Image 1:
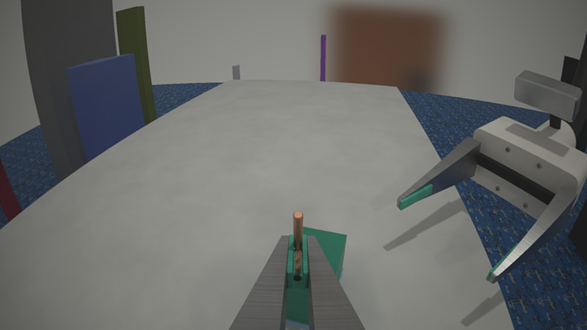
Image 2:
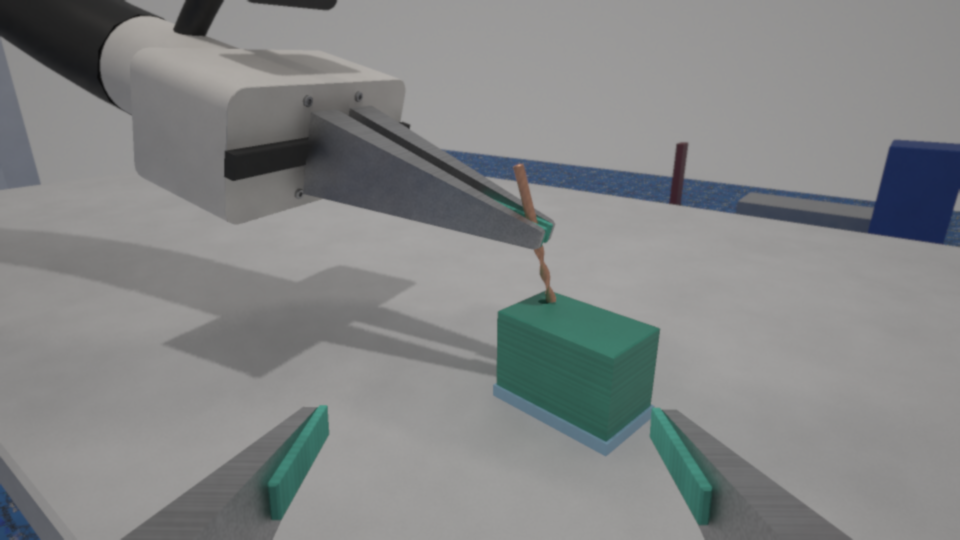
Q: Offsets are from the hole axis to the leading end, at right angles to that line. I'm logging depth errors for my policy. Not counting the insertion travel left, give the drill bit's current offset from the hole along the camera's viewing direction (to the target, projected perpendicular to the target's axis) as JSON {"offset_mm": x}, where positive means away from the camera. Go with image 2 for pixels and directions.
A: {"offset_mm": -1.3}

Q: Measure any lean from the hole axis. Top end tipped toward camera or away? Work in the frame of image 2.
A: away

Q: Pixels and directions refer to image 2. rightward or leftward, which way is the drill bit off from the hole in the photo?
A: rightward

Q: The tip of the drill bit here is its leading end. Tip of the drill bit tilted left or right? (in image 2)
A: Right

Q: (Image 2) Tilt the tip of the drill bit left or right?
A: Left

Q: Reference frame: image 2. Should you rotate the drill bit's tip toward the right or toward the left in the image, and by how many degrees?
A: Toward the left, 16°
